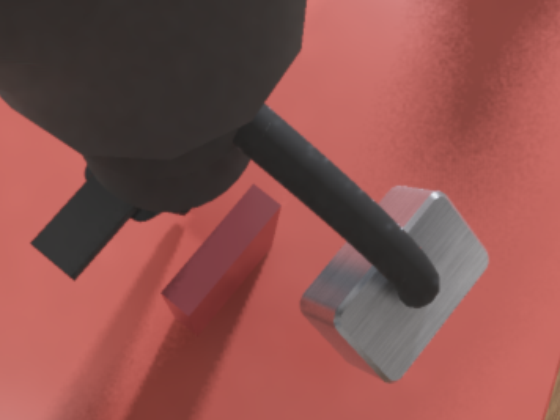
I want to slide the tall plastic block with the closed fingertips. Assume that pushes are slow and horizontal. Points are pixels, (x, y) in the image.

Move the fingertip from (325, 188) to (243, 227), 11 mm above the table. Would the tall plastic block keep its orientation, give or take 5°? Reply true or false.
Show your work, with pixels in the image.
In the image, it goes mostly left.
The center of mass is at (222, 266). Projected to the push's height, it's at (223, 277).
The push's line passes above the center of mass.
Pushing left, above the center of mass, turns it counterclockwise.
Answer: false
